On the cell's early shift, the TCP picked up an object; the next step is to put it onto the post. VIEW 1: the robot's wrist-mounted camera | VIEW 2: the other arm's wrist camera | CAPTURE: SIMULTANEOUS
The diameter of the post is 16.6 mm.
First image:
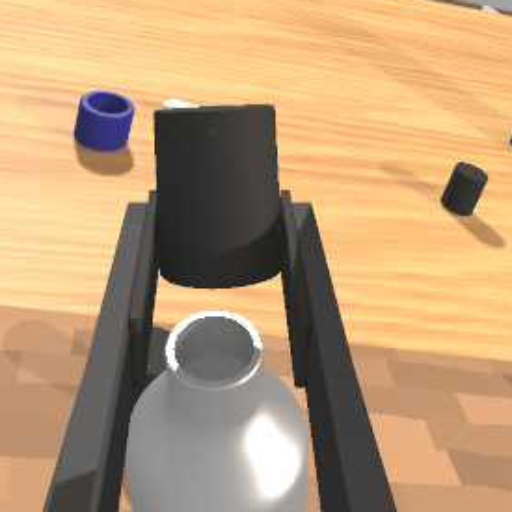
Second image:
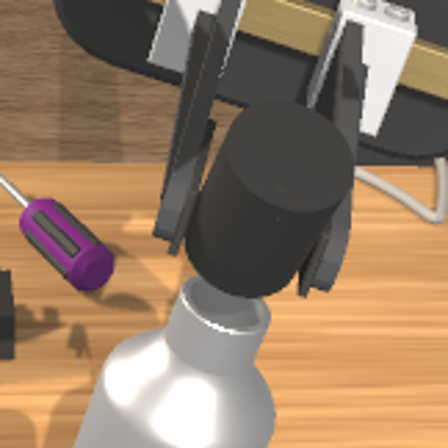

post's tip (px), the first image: (214, 346)
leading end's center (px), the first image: (221, 269)
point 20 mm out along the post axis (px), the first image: (210, 250)
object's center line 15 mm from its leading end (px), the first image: (217, 177)
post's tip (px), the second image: (226, 302)
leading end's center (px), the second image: (241, 244)
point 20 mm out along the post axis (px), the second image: (265, 206)
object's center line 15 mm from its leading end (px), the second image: (268, 196)
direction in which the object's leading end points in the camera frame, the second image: [-0.28, 0.60, 0.75]
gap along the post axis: 13 mm
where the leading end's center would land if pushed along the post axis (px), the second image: (216, 309)
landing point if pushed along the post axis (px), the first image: (223, 331)
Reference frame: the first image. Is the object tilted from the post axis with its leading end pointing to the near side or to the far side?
near side
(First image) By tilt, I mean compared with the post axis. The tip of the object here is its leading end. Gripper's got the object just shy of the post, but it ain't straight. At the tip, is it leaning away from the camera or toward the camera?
Toward
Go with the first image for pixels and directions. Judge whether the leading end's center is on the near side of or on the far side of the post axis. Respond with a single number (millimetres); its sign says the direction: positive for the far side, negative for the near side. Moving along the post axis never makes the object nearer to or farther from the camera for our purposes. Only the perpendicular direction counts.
3
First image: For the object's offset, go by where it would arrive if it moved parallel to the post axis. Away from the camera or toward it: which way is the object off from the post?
away
